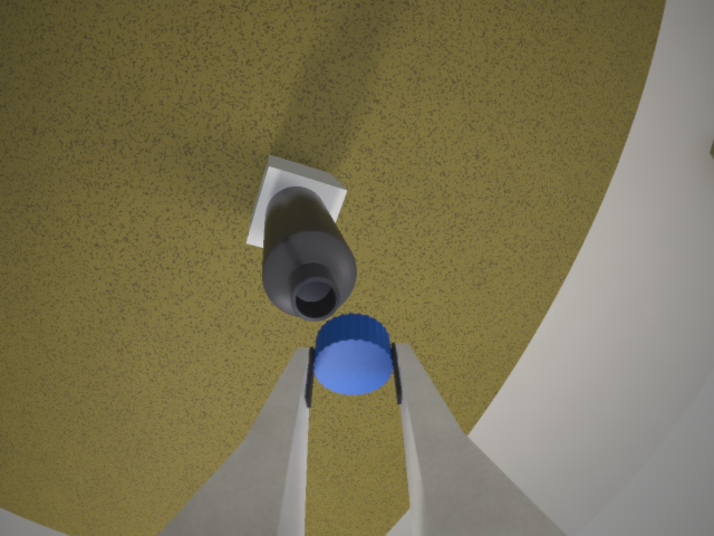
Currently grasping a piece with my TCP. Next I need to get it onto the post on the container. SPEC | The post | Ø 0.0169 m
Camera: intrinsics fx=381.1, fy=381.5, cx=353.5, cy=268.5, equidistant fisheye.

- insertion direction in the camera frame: [-0.20, -0.39, 0.90]
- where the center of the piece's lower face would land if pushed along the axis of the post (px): x=344, y=319
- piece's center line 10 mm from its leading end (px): x=353, y=364
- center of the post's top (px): x=316, y=300

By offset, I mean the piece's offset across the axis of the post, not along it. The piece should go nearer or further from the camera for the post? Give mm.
Nearer, 10.6 mm.

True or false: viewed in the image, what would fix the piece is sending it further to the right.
False

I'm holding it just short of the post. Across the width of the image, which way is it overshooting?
To the right.
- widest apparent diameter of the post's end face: 50 px
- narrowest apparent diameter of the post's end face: 44 px
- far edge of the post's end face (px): x=322, y=320
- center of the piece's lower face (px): x=352, y=342
